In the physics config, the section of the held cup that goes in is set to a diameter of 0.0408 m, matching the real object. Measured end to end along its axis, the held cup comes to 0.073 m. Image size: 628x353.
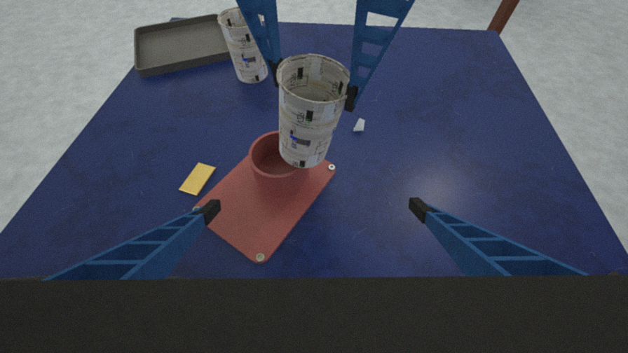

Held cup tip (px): (302, 149)
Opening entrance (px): (278, 152)
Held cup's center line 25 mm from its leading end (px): (306, 128)
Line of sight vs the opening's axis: 40 degrees
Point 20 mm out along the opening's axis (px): (275, 137)
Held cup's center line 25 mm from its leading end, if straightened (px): (301, 128)
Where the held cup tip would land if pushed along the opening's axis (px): (303, 151)
